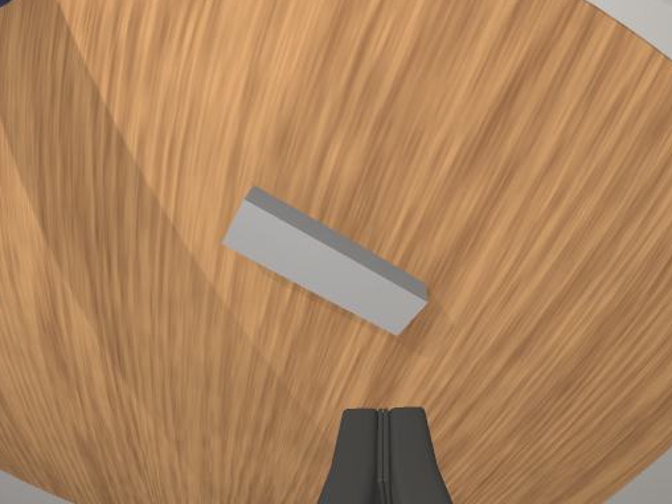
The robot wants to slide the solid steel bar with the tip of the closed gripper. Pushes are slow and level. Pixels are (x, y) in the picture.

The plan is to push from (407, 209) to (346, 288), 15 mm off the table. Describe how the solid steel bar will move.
It slides, and turns clockwise by about 30° (seen from above).

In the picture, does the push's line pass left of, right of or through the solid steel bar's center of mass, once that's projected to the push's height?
Right of it

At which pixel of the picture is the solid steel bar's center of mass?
(328, 263)
